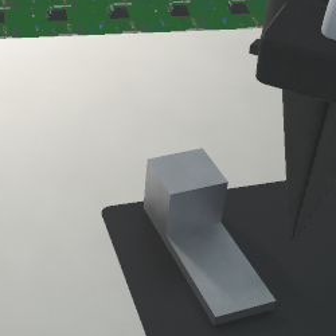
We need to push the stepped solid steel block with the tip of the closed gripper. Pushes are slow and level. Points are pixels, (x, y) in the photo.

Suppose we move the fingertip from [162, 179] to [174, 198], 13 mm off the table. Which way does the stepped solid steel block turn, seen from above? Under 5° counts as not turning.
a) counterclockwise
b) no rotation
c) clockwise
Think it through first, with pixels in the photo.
In the photo, it goes mostly down.
The center of mass is at [192, 213]. Projected to the push's height, it's at [191, 220].
The push's line passes through the center of mass.
Pushing down, through the center of mass, slides it with almost no turn.
Answer: b
